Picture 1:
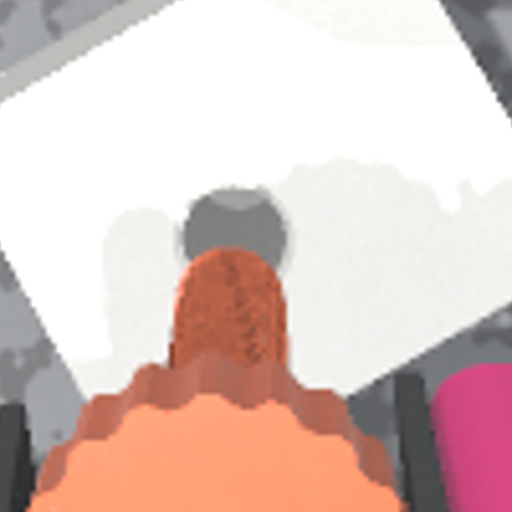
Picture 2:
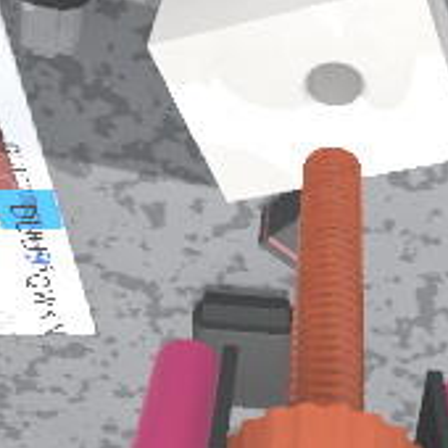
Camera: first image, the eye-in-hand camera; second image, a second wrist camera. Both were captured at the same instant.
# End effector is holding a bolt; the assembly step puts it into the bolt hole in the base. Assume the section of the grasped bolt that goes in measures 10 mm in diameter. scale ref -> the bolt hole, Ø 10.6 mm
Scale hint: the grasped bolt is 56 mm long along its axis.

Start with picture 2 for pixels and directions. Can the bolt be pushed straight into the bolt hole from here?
Yes. It's lined up and straight, so guide it straight in.
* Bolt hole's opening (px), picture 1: [234, 240]
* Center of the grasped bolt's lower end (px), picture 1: [231, 301]
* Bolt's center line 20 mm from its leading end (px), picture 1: [227, 381]
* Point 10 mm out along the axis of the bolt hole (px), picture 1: [232, 268]
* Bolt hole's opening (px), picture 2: [334, 88]
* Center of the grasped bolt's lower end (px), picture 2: [332, 166]
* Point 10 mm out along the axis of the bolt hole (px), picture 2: [333, 124]
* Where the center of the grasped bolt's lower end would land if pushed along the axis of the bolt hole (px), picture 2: [334, 88]
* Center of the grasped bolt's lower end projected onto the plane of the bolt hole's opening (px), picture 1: [234, 240]
